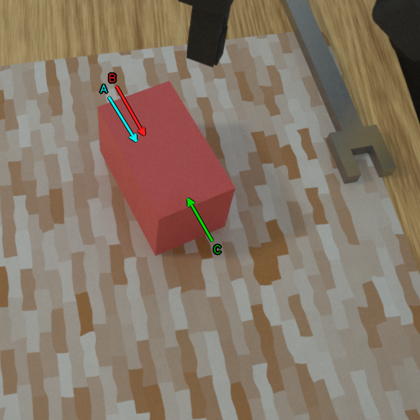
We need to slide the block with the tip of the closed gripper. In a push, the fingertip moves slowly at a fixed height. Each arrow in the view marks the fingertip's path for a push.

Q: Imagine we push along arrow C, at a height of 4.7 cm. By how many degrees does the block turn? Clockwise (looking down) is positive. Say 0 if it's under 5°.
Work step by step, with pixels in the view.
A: The push goes from [212, 240] to [188, 199].
In the view, it goes mostly up.
The center of mass is at [162, 167]. Projected to the push's height, it's at [163, 155].
The push's line passes through the center of mass.
Pushing up, through the center of mass, slides it with almost no turn.
Answer: 0
